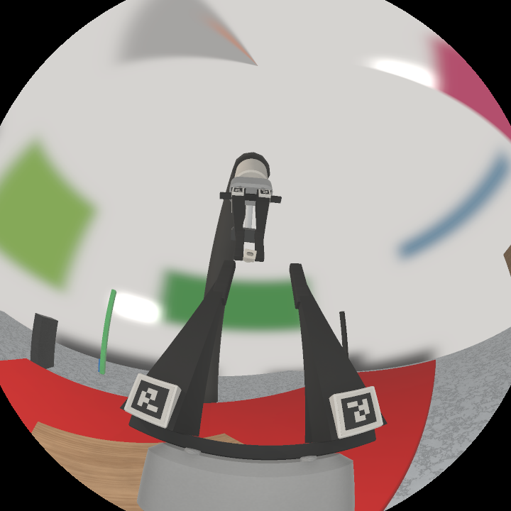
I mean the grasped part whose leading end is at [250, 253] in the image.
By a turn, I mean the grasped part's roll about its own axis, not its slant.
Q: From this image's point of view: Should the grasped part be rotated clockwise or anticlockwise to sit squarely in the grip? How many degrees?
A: 8° anticlockwise
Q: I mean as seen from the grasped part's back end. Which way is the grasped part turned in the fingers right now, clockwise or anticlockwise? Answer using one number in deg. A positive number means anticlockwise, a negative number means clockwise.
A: 8
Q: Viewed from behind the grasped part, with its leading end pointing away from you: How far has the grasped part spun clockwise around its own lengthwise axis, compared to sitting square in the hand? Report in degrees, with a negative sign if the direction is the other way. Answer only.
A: -8
